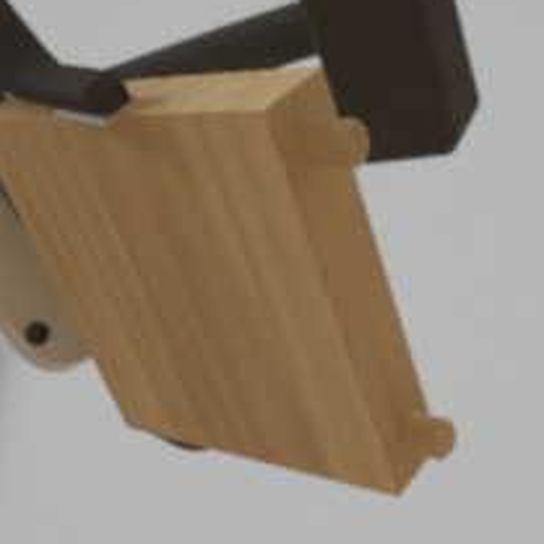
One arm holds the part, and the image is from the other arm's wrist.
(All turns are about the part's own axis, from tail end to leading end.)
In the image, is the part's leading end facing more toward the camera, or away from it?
toward
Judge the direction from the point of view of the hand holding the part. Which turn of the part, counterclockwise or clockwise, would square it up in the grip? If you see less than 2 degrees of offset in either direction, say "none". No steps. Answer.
clockwise
